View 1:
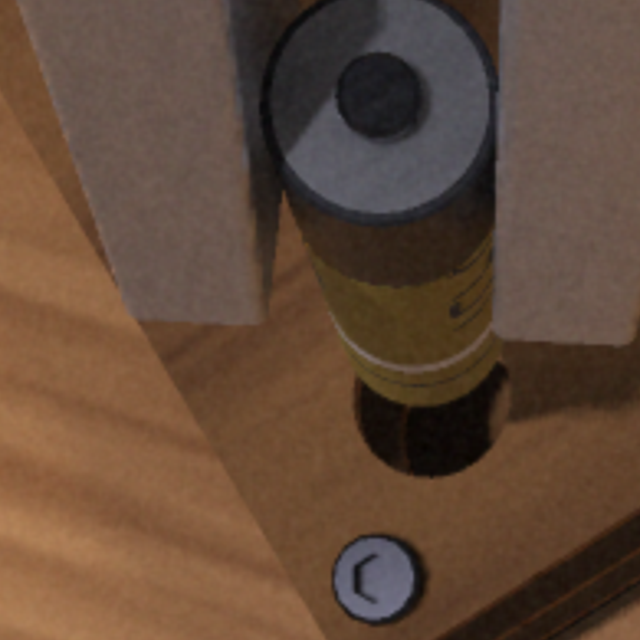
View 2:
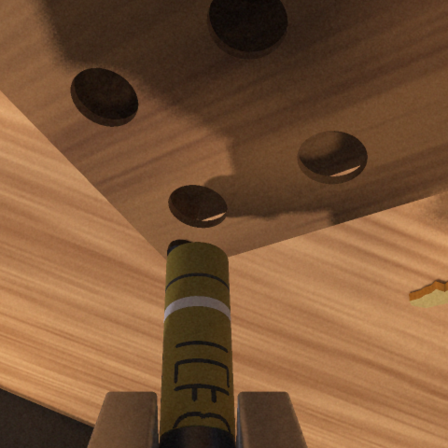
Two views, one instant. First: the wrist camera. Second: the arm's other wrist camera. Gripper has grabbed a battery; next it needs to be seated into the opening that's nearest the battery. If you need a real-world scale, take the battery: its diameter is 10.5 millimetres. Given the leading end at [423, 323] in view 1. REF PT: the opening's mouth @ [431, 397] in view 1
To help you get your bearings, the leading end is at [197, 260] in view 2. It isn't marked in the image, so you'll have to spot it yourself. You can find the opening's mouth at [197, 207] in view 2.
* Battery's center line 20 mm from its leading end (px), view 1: [407, 243]
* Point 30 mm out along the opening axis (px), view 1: [317, 298]
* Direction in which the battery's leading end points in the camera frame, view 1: [0.01, -0.03, 1.00]
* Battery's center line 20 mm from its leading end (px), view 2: [197, 363]
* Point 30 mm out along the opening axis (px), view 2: [163, 342]
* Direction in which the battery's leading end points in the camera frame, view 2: [0.00, -0.77, 0.64]
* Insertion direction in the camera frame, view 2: [0.18, -0.76, 0.63]
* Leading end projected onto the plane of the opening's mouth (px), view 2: [211, 201]
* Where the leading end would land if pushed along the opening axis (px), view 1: [468, 368]

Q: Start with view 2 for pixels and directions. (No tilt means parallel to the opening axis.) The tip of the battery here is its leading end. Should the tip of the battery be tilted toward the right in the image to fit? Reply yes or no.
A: yes

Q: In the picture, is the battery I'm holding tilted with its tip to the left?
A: Yes

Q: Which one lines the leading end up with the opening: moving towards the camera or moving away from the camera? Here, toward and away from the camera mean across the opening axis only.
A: Away

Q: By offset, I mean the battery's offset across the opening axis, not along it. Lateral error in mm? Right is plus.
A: 2.2 mm

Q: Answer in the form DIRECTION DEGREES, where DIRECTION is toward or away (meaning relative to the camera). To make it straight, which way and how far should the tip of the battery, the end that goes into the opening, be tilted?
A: toward 2

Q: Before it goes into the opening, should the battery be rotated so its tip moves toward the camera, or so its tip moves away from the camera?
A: It should be rotated so its tip moves toward the camera.

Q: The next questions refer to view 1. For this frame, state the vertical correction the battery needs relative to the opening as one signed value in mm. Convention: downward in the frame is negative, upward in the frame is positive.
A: -1.9 mm

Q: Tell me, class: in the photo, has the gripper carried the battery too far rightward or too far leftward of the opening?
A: It has carried it too far rightward.
